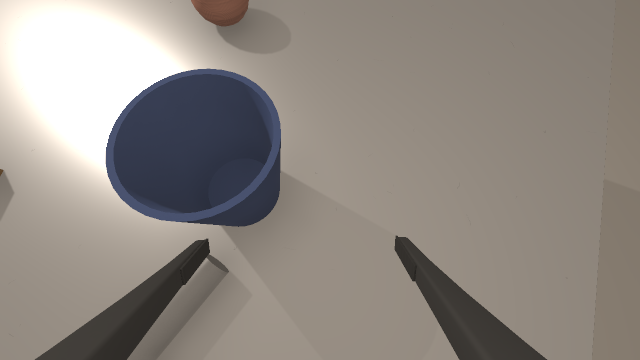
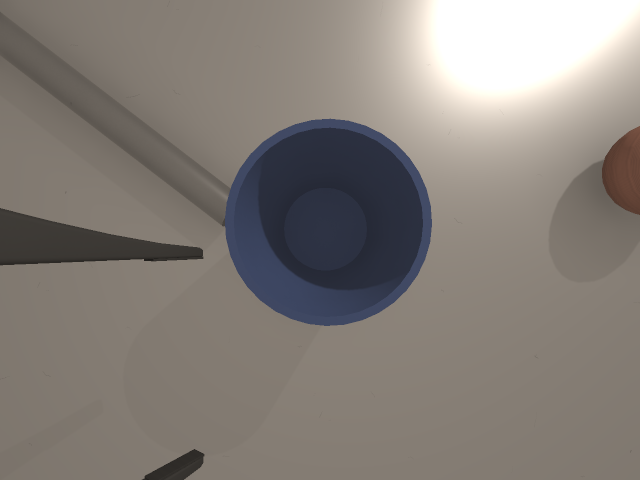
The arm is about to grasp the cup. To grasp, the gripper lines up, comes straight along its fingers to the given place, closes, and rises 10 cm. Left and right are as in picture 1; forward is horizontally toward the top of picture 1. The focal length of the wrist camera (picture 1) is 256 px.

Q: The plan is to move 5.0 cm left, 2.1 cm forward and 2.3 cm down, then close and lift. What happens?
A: A finger catches its edge, and pushes it aside.

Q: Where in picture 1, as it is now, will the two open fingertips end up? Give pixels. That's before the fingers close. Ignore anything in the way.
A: [134, 207] and [280, 205]

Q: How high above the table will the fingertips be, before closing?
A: 6.0 cm

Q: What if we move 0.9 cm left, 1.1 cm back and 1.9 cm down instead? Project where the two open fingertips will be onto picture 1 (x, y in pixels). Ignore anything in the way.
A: [203, 274] and [366, 272]

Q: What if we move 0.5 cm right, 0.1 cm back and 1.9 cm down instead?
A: [236, 252] and [394, 250]
